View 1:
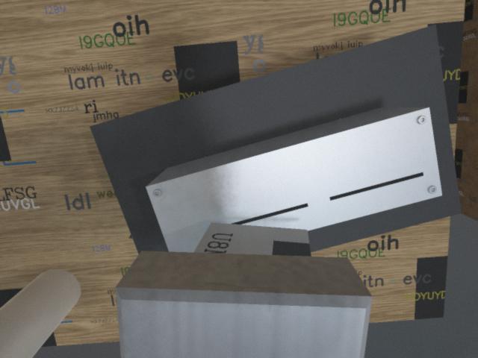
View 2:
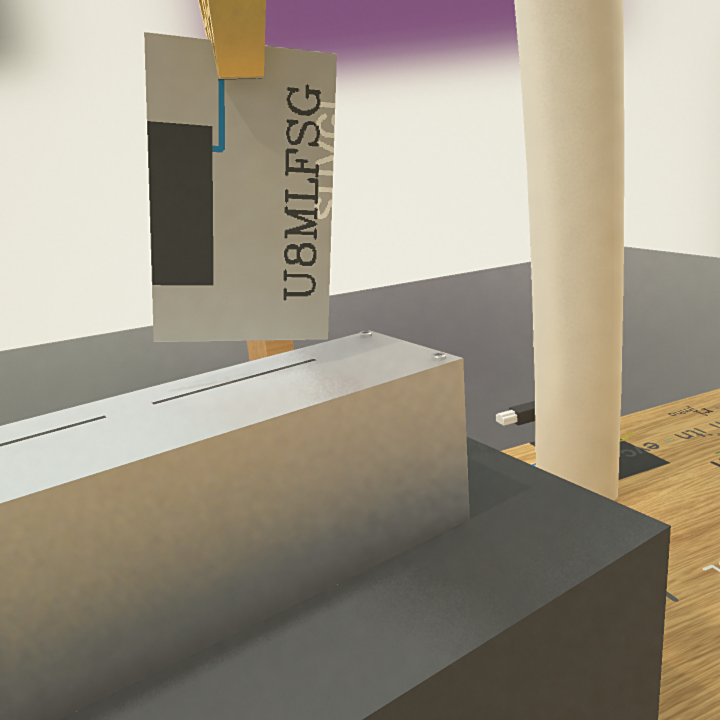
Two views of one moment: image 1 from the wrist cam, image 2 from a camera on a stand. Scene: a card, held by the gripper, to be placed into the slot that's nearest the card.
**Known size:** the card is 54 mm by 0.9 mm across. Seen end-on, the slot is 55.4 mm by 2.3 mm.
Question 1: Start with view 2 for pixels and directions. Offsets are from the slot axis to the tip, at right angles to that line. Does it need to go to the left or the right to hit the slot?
left

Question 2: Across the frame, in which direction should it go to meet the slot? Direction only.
left

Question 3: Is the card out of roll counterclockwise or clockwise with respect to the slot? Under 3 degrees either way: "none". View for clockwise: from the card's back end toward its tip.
Clockwise

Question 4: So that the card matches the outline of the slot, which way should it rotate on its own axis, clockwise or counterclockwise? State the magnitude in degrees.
17 degrees counterclockwise

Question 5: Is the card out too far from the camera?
Yes

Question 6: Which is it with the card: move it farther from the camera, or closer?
Move it closer to the camera, 2 mm.

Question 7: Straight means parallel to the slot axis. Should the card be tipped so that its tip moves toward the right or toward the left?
Its tip should move toward the right.

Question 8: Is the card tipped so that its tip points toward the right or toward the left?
Its tip points toward the left.

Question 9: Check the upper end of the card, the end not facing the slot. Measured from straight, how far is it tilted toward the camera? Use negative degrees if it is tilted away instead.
-3°

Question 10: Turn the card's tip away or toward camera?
away
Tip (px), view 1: (258, 226)
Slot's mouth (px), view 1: (262, 216)
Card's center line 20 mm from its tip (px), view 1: (254, 242)
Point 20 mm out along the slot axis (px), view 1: (265, 229)
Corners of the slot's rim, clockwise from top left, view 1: (217, 227), (307, 203), (308, 206), (219, 230)
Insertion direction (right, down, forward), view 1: [0.00, -0.22, 0.97]
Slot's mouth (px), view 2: (239, 380)
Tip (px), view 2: (243, 340)
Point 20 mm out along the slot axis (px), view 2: (230, 318)
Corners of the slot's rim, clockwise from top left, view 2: (151, 402), (313, 358), (316, 360), (153, 404)
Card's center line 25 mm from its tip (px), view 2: (244, 260)
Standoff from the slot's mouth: 12 mm
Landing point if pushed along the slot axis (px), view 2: (249, 376)
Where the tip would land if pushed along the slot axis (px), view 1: (257, 219)
